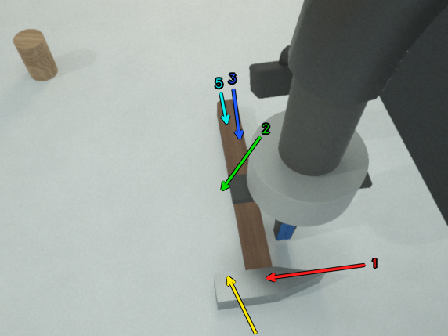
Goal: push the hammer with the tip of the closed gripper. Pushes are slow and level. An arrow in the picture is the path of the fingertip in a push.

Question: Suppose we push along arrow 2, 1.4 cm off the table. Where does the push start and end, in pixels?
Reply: From (259, 137) to (222, 189)

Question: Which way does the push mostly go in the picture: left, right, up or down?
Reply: down

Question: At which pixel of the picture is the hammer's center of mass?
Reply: (256, 272)

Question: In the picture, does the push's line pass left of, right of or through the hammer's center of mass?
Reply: Left of it

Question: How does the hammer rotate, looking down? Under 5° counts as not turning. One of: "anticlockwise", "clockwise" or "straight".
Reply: anticlockwise
